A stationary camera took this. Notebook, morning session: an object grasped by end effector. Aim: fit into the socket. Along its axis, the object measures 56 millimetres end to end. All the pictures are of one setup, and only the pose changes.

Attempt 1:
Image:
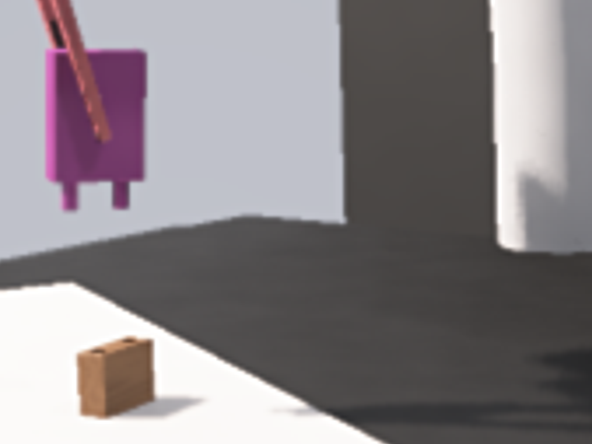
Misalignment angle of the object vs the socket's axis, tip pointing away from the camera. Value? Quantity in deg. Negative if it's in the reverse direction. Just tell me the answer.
3
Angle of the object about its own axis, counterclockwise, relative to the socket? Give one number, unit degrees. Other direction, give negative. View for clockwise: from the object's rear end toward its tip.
-37
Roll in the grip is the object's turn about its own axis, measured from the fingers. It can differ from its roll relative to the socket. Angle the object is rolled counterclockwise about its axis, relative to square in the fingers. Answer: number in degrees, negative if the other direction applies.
0
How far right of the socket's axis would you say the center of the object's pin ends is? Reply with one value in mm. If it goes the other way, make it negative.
-4.1

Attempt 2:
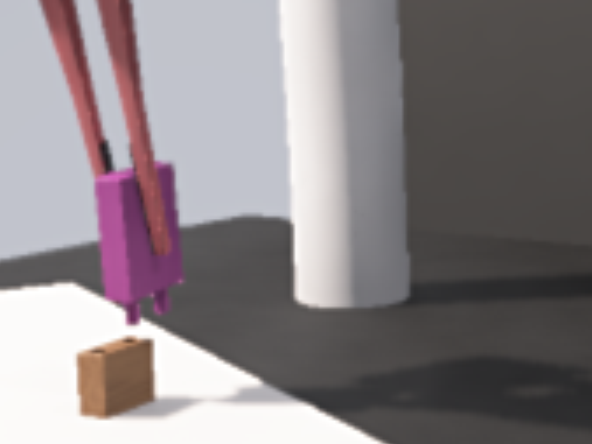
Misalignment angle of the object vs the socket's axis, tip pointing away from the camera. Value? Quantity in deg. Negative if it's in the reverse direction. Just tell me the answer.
4
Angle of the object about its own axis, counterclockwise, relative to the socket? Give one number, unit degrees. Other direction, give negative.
-1
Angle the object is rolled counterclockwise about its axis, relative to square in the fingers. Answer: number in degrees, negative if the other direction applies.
0
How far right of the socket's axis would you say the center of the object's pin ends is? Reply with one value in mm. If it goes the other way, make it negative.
12.6

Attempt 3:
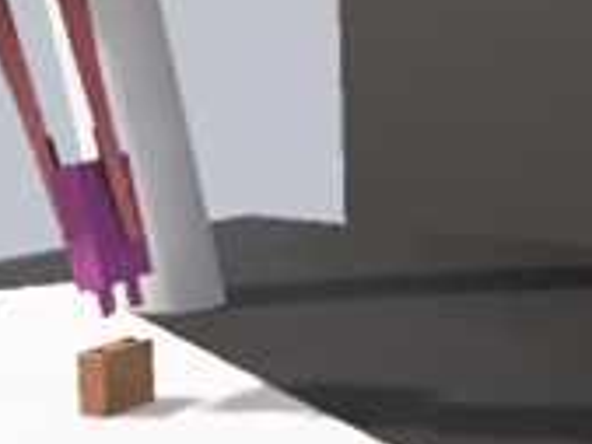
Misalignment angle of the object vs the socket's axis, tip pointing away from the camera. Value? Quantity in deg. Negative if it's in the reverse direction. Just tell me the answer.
-6
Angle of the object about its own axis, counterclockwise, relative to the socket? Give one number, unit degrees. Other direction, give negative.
4
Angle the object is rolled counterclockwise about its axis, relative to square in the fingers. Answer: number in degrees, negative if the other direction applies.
-20
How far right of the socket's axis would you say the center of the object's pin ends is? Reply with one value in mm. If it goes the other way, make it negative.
3.6

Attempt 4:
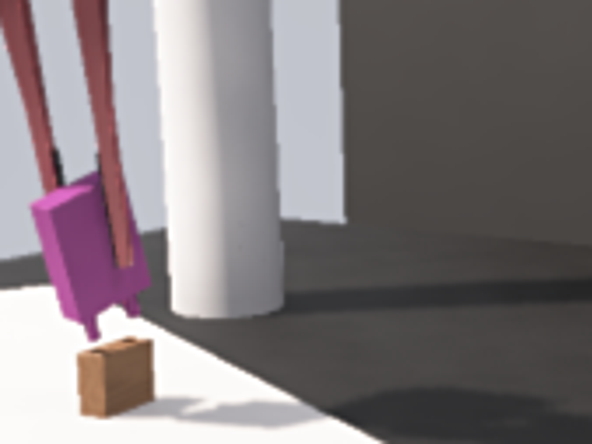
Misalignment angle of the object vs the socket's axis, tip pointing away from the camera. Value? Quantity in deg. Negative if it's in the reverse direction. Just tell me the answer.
15
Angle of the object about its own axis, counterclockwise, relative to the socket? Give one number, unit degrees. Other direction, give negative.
-16
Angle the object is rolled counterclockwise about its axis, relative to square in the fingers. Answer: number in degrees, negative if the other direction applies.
-28
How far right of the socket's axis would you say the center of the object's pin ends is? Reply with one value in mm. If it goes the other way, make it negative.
0.2
